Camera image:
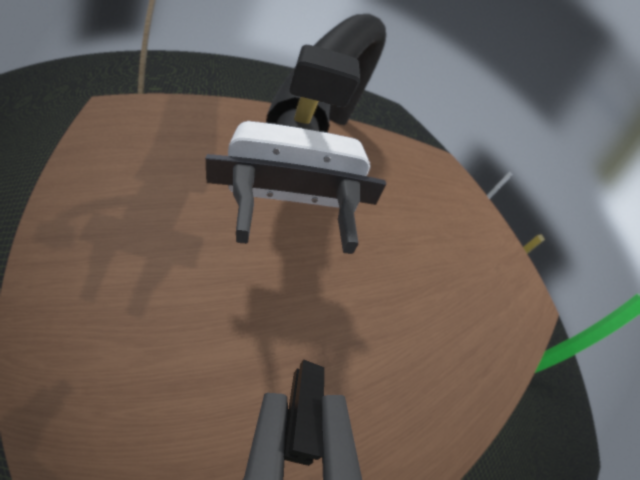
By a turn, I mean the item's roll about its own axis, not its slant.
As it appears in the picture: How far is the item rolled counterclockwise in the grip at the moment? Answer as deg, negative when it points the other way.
-25
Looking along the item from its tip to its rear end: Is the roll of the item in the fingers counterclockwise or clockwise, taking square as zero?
Counterclockwise
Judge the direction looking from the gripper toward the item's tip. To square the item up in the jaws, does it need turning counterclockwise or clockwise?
Counterclockwise
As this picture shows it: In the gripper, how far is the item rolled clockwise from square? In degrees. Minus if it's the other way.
25
